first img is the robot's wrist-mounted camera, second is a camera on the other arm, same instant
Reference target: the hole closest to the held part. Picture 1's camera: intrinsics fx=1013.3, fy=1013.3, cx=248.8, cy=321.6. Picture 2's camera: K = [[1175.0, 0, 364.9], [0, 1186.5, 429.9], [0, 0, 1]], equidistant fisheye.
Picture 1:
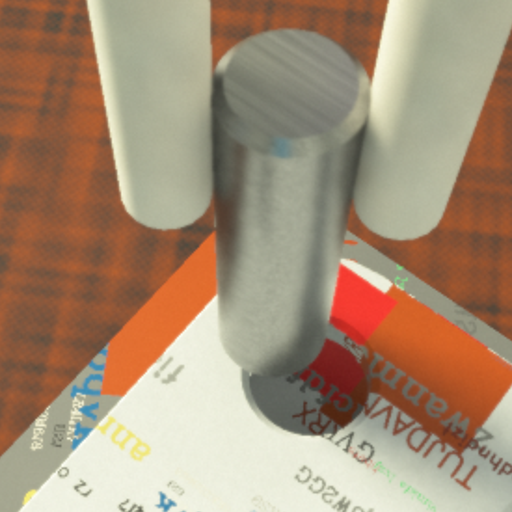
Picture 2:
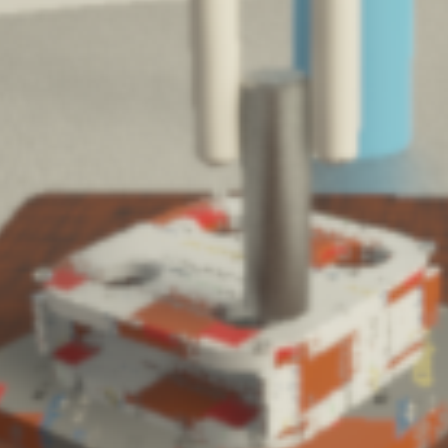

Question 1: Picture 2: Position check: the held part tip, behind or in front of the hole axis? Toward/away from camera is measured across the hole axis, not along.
in front
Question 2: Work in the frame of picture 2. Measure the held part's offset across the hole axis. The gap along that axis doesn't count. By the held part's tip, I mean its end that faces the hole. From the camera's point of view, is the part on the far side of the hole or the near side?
The near side
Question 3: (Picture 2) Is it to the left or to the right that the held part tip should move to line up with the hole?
left
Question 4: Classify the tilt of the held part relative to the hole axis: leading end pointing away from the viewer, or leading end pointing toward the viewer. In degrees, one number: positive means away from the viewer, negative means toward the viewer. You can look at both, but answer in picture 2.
0
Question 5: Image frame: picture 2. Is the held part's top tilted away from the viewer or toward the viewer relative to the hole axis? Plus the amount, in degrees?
0°
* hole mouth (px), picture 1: (310, 374)
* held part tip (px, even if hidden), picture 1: (272, 330)
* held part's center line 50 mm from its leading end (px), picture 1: (286, 140)
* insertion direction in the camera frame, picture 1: [-0.02, 0.43, 0.90]
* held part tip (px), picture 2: (277, 311)
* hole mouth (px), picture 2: (253, 310)
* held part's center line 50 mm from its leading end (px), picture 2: (275, 117)
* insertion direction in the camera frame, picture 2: [-0.01, 0.86, 0.51]
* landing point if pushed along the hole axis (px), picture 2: (278, 320)
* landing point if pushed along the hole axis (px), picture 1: (271, 337)
